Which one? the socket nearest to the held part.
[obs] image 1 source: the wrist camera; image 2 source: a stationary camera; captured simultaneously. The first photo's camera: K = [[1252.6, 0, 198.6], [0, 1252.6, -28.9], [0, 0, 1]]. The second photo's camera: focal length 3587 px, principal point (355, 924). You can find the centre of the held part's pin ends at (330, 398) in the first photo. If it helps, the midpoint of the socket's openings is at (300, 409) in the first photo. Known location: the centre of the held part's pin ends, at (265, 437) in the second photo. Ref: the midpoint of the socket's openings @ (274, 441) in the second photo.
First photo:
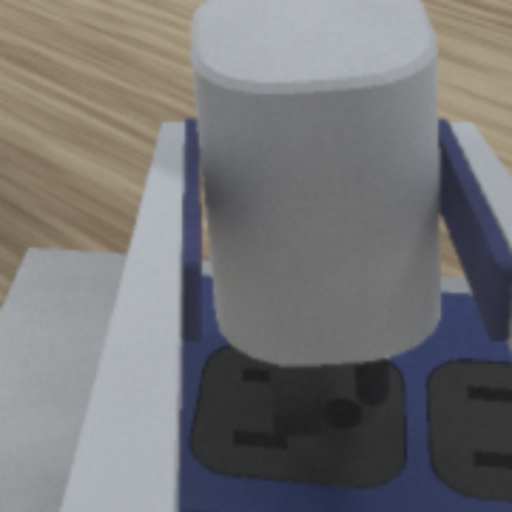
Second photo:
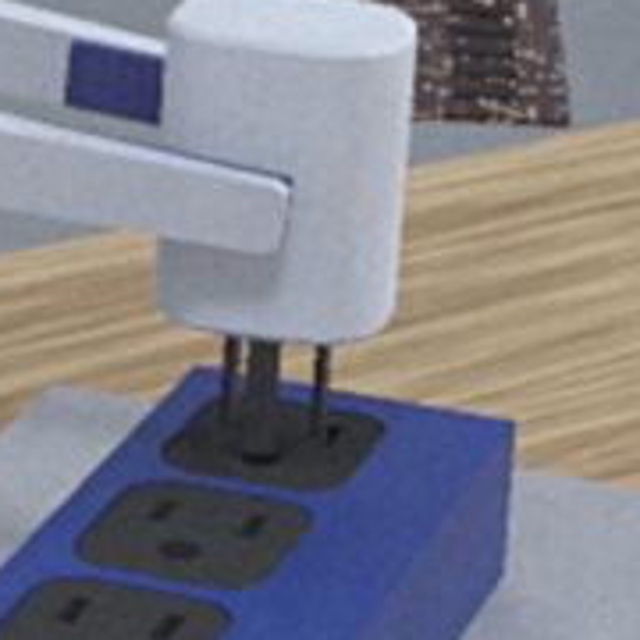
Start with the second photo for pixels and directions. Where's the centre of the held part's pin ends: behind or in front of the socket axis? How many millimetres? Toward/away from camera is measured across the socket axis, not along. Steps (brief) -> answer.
The second photo: tip at (265, 437), socket at (274, 441)
The first photo: tip at (330, 398), socket at (300, 409)
Let g be the gap along the axis, d the offset away from the second photo's camera, and s the offset to the right in the second photo
s ≈ -1.2 mm
In the second photo it looks 0.5 mm out along the axis: 0.91 g + 0.4 d = 0.5
In the first photo it looks 4.2 mm across the axis (right is positive): -0.96 d - 0.27 s = 4.2
Solving: g = 2.3 mm, d = -4.0 mm
Answer: In front, 4.0 mm

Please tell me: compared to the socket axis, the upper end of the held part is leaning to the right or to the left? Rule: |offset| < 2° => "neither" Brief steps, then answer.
Tip at (265, 437)
50 mm back along its center line: (289, 78)
If it were straight, that would be at (280, 84)
The difference has a component of 8.5 px to the right
At about 7.62 px/mm, that's 8.5 / 7.62 = 1.1 mm
Its upper end leans asin(1.1 / 50) = 1° that way, so its tip points to the left
Answer: neither

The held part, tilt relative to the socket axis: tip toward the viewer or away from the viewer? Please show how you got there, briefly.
If it were straight, the held part would be seen about 66° from end-on
It's seen about 70° from end-on
Its upper end leans 70 - 66 = 4° away from the viewer, so its tip points toward the viewer
Answer: Toward

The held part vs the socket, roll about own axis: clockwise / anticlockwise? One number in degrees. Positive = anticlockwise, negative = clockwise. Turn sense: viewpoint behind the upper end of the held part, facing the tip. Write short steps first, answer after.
Across its tip, its midline runs from (215, 430) to (316, 443)
Matched to the socket, that would run from (217, 428) to (314, 446)
So it's rolled about 8° anticlockwise
Answer: +8
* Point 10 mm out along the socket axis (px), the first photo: (301, 352)
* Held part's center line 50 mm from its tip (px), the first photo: (313, 81)
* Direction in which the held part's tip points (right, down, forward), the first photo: [0.08, 0.92, 0.38]
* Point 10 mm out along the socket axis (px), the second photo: (277, 374)
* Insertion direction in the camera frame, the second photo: [-0.05, 0.85, 0.52]
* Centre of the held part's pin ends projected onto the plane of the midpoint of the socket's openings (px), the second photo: (265, 453)
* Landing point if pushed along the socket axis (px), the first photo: (330, 411)
